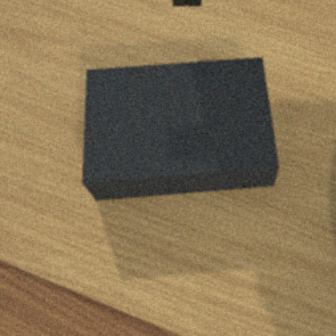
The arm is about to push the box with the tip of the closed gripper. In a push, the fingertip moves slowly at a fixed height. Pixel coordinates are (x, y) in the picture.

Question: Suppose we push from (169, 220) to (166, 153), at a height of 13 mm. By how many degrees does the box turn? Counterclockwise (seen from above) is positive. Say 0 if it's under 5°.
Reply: -7

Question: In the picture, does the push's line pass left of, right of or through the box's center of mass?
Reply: Left of it

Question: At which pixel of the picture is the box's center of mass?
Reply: (180, 128)

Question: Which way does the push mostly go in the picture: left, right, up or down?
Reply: up
